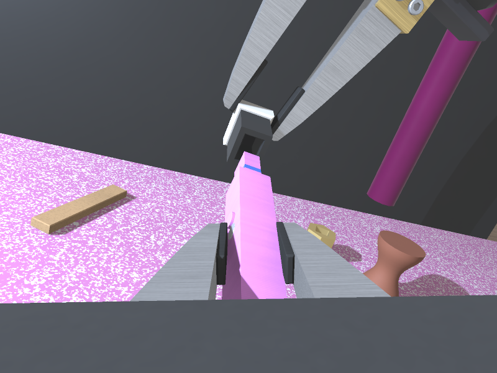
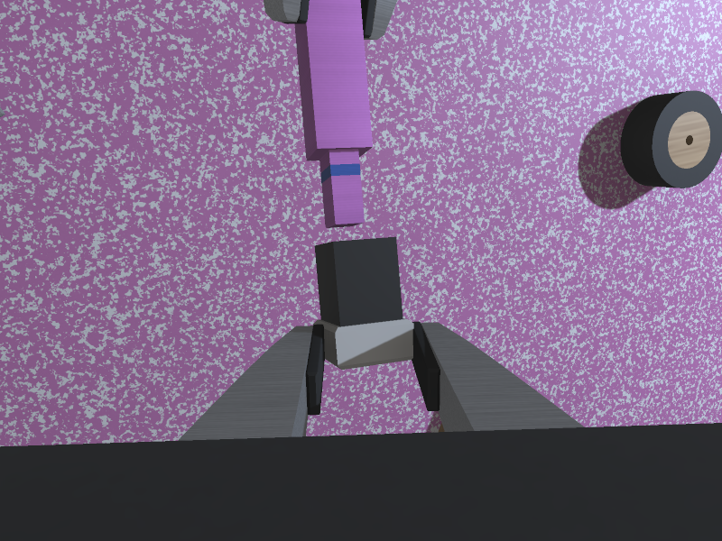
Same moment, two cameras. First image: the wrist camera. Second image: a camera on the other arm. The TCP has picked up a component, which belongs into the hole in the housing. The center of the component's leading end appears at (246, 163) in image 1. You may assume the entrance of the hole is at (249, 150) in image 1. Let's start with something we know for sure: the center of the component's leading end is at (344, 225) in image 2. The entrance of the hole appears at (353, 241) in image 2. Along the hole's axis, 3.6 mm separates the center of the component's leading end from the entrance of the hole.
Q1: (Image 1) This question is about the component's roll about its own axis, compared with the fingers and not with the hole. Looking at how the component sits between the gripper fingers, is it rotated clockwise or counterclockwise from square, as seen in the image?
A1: Clockwise

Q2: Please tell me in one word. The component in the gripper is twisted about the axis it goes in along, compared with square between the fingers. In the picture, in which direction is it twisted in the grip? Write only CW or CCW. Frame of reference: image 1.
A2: CW

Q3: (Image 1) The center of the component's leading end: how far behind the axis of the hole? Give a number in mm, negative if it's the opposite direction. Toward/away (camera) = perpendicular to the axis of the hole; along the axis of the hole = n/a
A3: 4.0
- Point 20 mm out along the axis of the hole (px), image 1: (251, 178)
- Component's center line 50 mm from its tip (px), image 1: (251, 257)
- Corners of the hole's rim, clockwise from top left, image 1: (245, 134), (264, 140), (253, 165), (235, 159)
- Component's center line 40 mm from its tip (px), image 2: (328, 35)
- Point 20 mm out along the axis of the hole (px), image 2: (344, 143)
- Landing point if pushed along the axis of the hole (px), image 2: (345, 242)
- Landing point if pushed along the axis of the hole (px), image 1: (246, 159)

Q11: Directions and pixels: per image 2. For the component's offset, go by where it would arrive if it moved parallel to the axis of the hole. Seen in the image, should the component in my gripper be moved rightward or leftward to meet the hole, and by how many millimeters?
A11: Rightward, 1.6 mm

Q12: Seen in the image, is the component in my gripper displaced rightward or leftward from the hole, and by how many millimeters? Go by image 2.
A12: Leftward, 1.6 mm
